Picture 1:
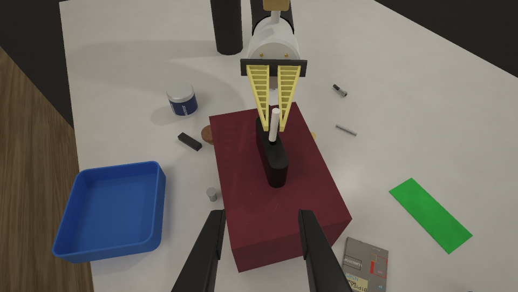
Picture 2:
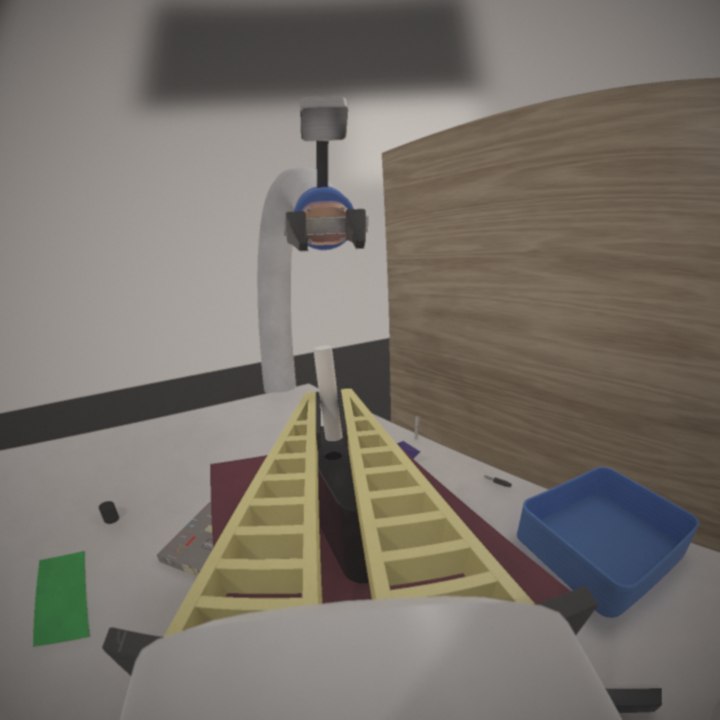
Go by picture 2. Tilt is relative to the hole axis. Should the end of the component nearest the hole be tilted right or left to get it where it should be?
left
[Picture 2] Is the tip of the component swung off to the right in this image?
Yes.
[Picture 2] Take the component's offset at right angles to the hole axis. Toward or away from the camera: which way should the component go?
Toward the camera
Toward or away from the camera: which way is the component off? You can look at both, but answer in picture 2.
Away from the camera
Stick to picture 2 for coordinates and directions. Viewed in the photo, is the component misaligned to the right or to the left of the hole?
Right
